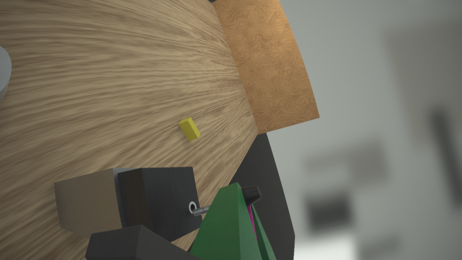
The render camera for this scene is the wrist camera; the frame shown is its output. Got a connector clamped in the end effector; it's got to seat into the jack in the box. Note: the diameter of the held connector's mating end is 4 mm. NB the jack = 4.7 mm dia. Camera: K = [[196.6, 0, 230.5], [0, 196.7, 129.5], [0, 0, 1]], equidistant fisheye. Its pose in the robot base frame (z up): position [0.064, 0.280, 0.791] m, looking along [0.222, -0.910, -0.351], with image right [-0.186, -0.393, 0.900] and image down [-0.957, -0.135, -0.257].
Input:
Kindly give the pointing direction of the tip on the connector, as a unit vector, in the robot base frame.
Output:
[-0.17, 0.15, -0.97]
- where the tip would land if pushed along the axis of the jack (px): (191, 213)
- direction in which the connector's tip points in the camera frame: [-0.91, 0.39, 0.17]

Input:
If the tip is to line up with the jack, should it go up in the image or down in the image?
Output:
up

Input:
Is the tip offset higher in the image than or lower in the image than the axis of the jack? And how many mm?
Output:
lower, 3 mm

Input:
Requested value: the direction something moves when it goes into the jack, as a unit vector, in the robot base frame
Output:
[0.00, 0.00, -1.00]

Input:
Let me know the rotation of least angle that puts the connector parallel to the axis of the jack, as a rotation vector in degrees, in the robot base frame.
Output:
[-9, -10, 0]

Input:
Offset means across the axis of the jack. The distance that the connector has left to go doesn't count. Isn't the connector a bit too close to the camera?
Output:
Yes

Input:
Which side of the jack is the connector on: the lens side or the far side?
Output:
the lens side
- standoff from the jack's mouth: 2 mm
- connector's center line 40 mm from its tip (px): (258, 192)

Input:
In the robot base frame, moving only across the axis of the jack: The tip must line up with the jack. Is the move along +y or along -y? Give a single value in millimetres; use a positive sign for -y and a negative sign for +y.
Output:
2
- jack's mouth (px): (192, 207)
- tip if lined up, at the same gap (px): (194, 207)

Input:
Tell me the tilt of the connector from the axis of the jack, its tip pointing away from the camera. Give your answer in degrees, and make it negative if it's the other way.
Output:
-7.1

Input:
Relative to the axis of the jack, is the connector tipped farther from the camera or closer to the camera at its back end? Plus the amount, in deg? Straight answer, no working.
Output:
farther, 7.1 deg
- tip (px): (193, 213)
